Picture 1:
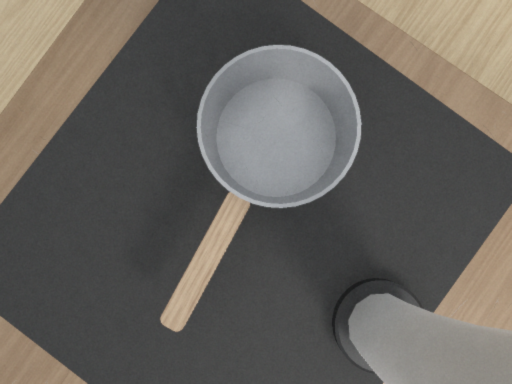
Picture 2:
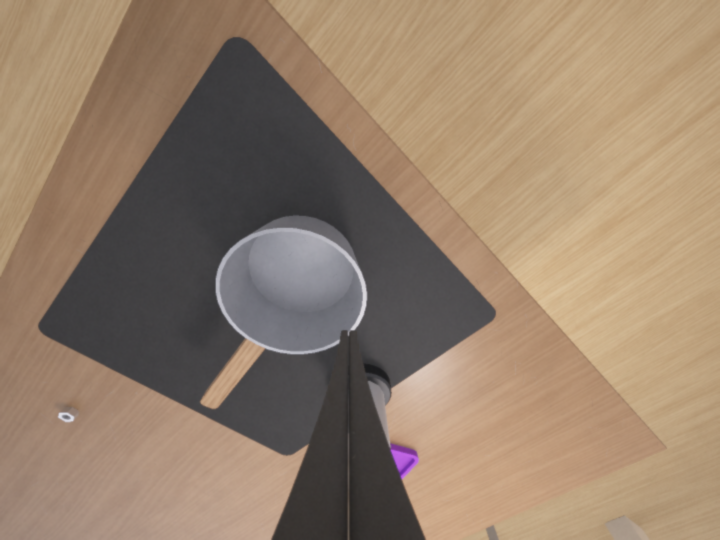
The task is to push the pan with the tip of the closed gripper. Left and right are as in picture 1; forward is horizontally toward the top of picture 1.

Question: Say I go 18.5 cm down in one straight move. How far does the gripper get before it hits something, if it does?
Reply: All the way
